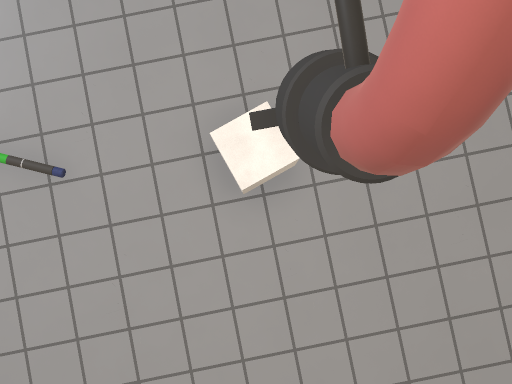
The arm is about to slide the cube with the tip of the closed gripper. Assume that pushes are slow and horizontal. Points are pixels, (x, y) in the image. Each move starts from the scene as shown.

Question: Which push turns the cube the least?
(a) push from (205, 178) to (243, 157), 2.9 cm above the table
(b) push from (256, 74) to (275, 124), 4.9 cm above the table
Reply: (a)

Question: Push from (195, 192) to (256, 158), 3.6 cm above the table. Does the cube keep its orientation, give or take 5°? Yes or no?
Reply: No

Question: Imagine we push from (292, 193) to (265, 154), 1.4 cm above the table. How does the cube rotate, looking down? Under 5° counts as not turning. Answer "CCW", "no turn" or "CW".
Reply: CCW

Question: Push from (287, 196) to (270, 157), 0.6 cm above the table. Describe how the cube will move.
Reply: It slides, and turns counterclockwise by about 15° (seen from above).

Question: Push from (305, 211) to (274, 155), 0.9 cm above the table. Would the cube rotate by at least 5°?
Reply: Yes

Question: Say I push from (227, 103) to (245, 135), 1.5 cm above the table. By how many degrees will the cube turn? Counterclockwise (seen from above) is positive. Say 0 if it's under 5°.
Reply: 0

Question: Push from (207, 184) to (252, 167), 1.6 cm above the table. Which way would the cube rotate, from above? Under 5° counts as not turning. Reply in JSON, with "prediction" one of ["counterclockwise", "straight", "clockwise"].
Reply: {"prediction": "counterclockwise"}

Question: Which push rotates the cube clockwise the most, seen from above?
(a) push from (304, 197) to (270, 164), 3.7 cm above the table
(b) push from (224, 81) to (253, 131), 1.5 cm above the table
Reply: (b)
